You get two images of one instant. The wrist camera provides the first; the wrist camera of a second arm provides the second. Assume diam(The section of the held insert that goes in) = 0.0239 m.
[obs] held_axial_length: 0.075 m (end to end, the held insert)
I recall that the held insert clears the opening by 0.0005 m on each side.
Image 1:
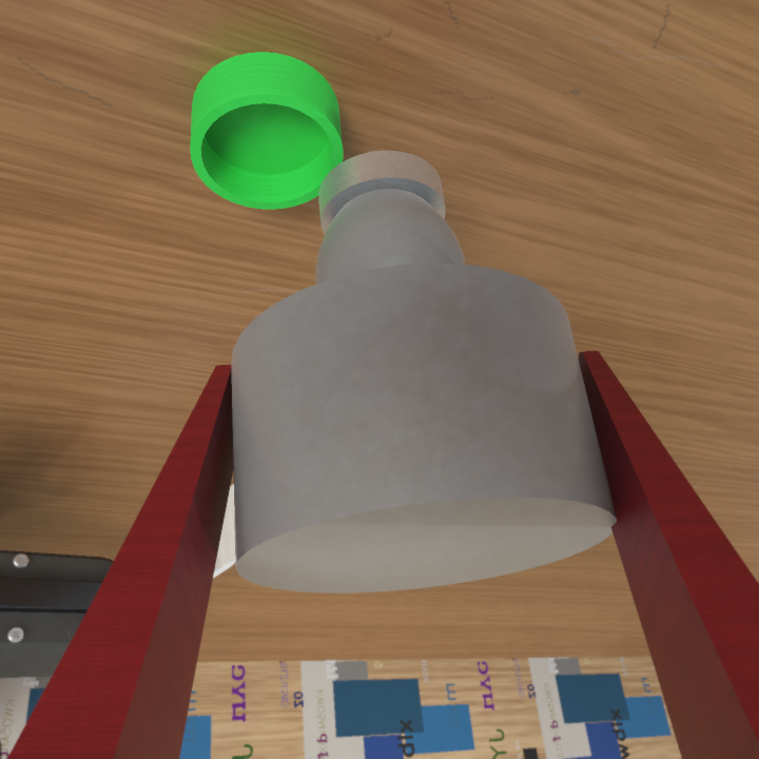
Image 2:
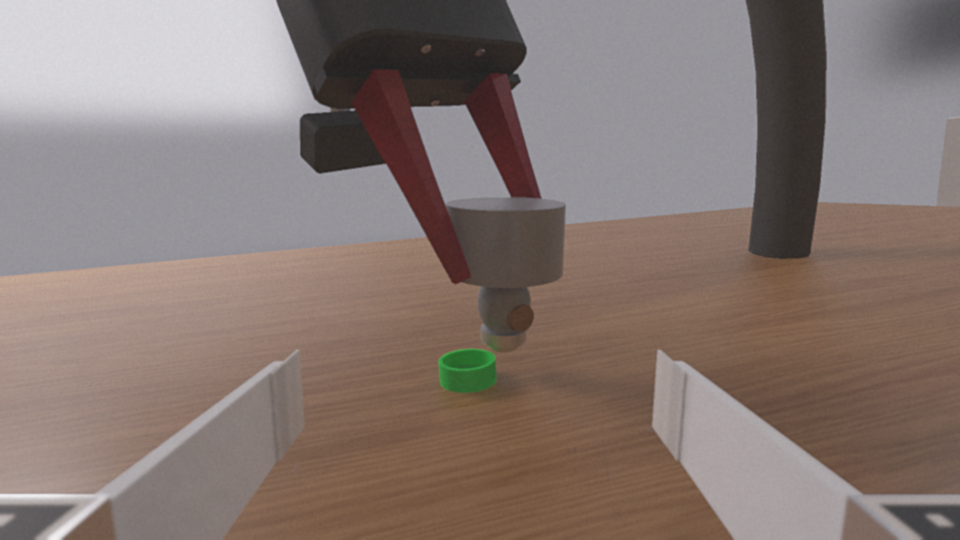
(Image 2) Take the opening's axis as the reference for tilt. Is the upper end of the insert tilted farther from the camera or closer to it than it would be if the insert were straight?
closer

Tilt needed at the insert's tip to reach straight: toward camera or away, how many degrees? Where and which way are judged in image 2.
Toward, 3°

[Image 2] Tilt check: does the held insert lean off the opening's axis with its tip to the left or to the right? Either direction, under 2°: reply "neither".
left

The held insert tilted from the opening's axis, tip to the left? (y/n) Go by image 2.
yes

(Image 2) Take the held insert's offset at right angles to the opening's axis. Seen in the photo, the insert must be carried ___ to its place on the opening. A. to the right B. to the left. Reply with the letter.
B

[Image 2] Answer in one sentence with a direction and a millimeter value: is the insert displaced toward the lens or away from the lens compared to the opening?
It is displaced 9.7 mm away from the lens.

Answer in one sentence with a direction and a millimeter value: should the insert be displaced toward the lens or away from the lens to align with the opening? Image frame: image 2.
It should be displaced 9.7 mm toward the lens.
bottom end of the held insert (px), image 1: (377, 174)
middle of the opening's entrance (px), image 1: (267, 156)
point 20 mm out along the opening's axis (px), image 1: (270, 237)
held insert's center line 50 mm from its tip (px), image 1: (407, 406)
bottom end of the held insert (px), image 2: (503, 347)
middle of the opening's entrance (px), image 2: (467, 359)
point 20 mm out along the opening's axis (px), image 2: (464, 320)
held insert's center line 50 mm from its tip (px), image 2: (504, 253)
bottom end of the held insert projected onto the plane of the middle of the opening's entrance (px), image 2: (503, 349)
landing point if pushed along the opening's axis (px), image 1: (376, 168)
